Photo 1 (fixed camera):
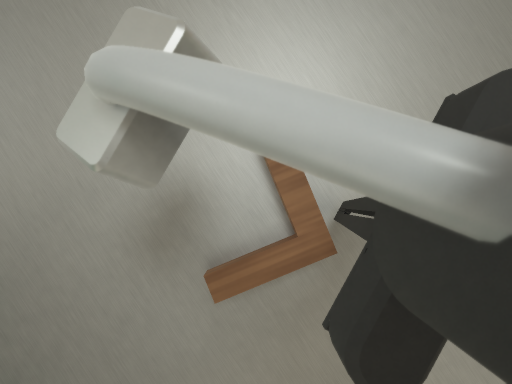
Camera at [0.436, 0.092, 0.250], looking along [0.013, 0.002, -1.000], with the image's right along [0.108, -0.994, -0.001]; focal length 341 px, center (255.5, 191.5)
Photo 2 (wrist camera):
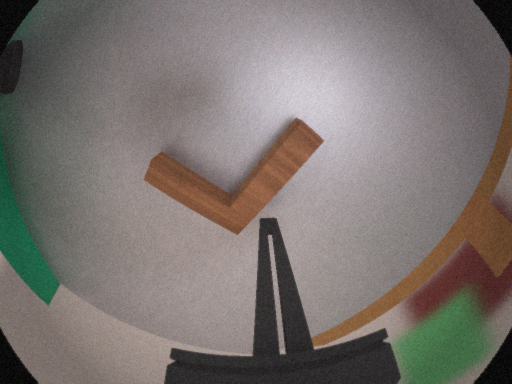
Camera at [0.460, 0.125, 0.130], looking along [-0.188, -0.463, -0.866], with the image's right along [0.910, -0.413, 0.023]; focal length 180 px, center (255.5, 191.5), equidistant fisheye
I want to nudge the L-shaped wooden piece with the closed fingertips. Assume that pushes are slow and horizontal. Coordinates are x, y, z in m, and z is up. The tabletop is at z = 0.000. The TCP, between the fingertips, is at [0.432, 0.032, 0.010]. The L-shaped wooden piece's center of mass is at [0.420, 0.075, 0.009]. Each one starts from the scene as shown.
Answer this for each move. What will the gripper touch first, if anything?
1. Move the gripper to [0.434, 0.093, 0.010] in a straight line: The L-shaped wooden piece
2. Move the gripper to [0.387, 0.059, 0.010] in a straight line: The L-shaped wooden piece
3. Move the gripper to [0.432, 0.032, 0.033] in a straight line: Nothing
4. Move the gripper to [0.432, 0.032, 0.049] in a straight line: Nothing
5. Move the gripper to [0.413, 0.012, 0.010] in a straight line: Nothing
